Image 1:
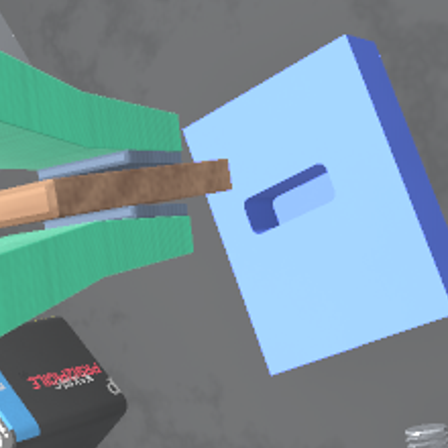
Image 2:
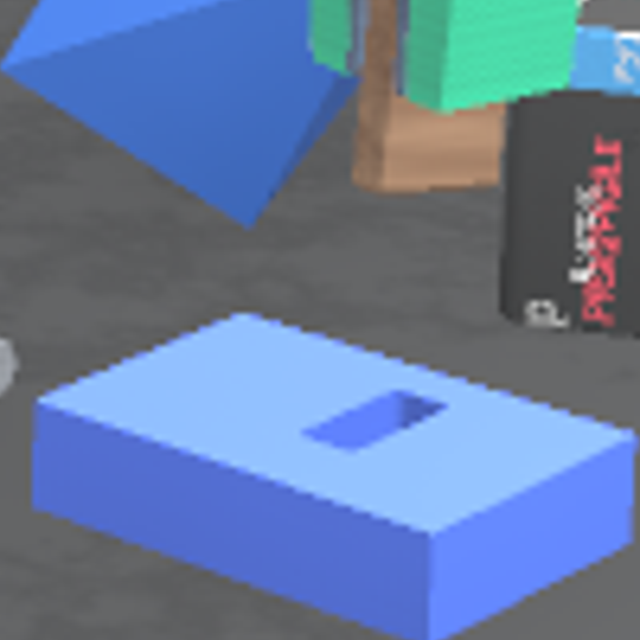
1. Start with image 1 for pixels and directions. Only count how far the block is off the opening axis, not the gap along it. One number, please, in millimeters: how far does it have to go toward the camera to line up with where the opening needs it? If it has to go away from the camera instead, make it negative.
+2.6 mm
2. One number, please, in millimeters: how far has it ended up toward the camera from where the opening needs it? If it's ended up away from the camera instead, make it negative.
-2.6 mm
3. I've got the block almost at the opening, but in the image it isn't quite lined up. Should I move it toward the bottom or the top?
bottom
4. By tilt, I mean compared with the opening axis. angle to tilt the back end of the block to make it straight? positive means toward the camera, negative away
+6°
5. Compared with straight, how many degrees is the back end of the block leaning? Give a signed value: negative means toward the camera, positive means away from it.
+6°
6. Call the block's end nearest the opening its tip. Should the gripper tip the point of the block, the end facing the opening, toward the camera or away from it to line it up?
Away from it
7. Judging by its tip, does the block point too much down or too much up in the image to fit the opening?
up
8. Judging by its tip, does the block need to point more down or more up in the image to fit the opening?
down
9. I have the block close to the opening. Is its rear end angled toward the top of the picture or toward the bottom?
Bottom
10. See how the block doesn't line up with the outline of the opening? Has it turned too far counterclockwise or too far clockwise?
clockwise
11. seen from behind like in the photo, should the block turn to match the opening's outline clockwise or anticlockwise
anticlockwise
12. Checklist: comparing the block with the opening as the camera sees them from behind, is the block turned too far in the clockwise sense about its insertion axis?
Yes
